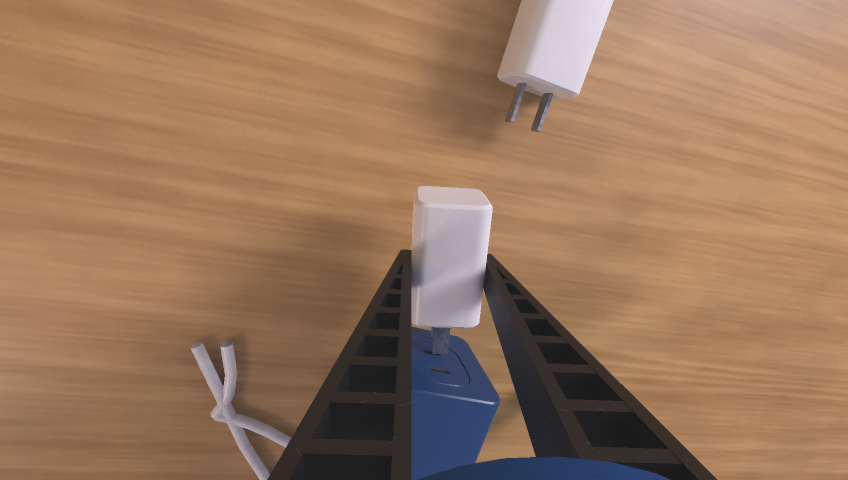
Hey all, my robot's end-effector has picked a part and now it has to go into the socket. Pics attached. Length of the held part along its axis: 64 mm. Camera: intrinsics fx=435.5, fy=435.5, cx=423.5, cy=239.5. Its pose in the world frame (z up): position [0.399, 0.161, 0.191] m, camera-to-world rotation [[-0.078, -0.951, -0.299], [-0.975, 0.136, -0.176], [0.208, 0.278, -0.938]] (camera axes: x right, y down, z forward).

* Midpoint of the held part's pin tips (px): [439, 345]

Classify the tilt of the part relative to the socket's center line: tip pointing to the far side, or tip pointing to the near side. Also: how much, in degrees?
Far side, 10 degrees

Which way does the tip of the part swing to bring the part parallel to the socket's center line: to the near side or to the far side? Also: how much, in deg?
Near side, 10 degrees
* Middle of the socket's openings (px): [435, 361]

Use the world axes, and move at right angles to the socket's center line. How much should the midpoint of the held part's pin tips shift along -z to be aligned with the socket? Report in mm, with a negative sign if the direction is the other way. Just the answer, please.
-11

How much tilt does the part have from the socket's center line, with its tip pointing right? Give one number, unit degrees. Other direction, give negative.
+13

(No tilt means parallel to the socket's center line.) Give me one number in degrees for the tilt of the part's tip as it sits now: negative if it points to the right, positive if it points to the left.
-13°
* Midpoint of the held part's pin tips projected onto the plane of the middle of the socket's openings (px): [437, 348]
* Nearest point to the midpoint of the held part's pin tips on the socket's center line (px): [437, 357]

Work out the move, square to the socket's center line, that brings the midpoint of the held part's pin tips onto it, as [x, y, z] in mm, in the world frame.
[1.5, 3.5, 11.1]
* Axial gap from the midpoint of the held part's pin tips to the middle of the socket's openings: 2 mm

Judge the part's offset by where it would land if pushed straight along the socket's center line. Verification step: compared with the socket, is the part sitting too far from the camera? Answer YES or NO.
YES

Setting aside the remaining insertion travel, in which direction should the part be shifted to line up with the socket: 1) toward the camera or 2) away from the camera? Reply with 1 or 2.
1

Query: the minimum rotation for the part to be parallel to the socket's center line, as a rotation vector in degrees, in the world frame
[1, 3, -16]
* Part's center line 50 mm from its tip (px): [448, 231]
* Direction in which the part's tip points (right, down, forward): [-0.06, 0.94, 0.33]
